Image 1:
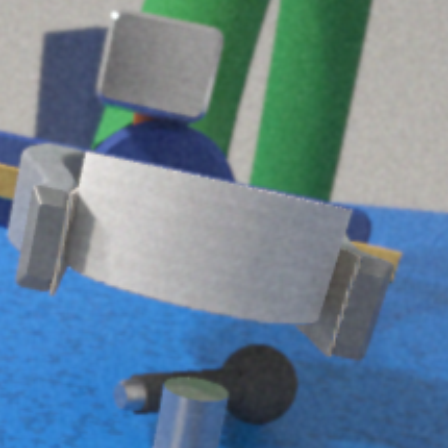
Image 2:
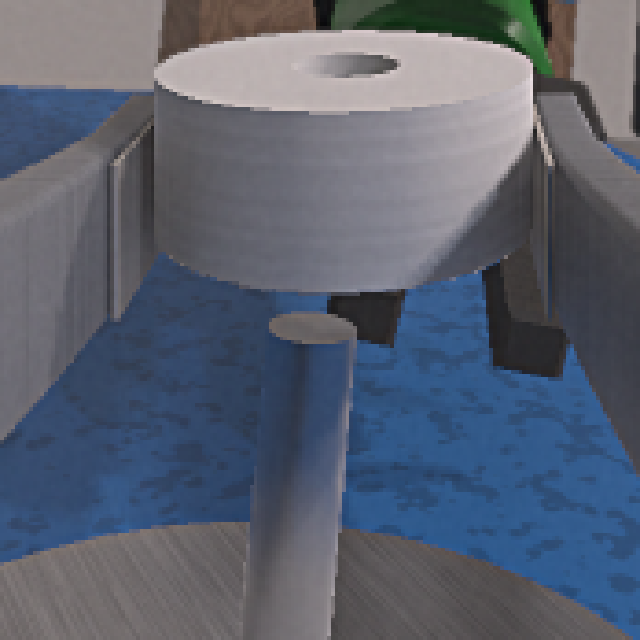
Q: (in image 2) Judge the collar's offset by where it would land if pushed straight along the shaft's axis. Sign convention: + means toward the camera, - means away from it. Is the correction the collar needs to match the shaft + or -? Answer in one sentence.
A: The correction is -.

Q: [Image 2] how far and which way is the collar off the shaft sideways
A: 2.5 mm right

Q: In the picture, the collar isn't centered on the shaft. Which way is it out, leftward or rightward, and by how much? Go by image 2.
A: Rightward, 2.5 mm

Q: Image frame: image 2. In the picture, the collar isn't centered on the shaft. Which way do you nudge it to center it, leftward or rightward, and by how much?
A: Leftward, 2.5 mm

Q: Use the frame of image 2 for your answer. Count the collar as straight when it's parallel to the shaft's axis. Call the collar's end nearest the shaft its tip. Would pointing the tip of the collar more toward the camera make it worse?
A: No

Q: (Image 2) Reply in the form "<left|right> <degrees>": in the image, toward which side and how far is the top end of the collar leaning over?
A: left 5

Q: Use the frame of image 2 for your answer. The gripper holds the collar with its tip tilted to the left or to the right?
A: The tip is tilted to the right.
